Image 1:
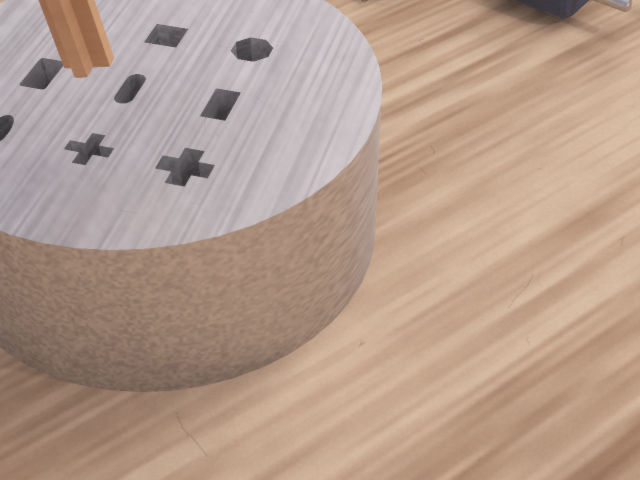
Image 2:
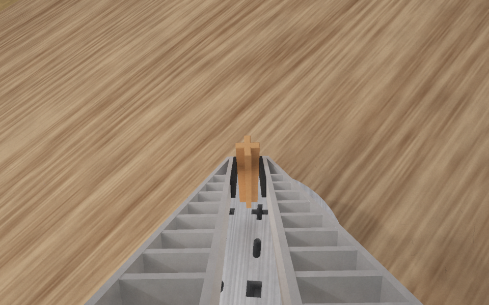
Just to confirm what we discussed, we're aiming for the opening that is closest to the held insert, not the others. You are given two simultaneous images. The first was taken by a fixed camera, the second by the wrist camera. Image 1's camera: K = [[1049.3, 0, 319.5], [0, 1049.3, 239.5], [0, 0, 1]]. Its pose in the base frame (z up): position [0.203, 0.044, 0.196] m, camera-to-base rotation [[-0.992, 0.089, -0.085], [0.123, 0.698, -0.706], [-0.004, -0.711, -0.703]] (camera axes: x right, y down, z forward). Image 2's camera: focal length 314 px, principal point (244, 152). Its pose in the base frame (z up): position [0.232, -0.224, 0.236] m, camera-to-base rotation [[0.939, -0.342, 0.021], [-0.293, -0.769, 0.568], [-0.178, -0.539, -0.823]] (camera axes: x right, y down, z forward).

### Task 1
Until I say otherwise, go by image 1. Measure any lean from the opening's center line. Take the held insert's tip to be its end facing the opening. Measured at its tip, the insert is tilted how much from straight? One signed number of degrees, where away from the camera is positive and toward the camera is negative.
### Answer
-5°

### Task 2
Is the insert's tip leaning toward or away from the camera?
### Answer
It's leaning toward the camera.

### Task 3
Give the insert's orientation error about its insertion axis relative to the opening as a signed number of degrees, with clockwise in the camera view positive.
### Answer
-6°

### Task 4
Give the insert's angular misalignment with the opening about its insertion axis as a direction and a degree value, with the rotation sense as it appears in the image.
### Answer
anticlockwise 6 deg

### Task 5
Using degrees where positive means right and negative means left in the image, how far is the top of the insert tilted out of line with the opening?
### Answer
-8°

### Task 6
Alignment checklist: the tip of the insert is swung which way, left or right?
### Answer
right

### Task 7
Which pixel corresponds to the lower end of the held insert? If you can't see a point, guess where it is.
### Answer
(89, 64)

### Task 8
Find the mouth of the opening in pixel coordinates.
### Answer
(88, 148)

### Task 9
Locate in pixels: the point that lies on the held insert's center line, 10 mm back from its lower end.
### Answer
(74, 23)

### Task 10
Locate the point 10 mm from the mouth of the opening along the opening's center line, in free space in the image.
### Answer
(81, 113)

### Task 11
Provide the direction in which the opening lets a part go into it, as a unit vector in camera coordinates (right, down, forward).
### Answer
[0.00, 0.71, 0.70]

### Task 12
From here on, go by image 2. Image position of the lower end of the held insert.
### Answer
(248, 200)

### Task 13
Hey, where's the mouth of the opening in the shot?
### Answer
(259, 212)

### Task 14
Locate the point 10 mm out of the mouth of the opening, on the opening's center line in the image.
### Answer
(257, 205)

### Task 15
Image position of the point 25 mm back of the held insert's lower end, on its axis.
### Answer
(248, 180)

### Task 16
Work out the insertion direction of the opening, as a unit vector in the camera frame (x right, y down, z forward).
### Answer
[0.18, 0.54, 0.82]

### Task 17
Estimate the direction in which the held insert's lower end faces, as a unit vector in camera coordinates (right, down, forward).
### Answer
[0.02, 0.53, 0.85]

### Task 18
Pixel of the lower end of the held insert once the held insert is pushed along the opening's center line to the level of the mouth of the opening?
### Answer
(254, 214)

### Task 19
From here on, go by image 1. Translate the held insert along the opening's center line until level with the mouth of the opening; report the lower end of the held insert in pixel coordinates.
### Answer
(105, 146)
